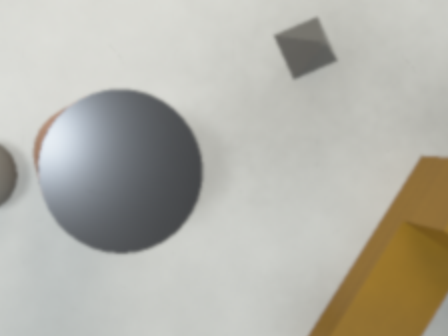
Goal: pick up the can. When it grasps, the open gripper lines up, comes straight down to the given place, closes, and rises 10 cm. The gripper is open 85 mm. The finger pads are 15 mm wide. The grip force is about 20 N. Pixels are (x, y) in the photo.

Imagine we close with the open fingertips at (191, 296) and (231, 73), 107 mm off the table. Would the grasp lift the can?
No
